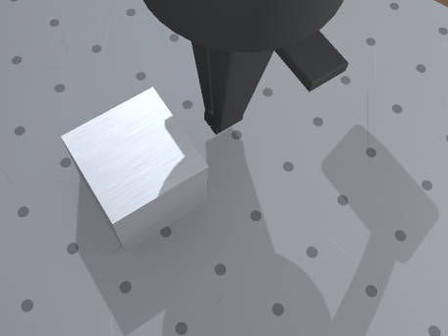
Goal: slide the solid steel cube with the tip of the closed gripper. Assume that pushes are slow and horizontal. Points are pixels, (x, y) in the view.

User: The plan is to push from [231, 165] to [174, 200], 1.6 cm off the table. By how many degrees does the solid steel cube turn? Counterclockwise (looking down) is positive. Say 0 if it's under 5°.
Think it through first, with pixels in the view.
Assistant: In the view, it goes mostly left.
The center of mass is at [138, 171]. Projected to the push's height, it's at [140, 178].
The push's line passes below the center of mass.
Pushing left, below the center of mass, turns it clockwise.
Answer: -26
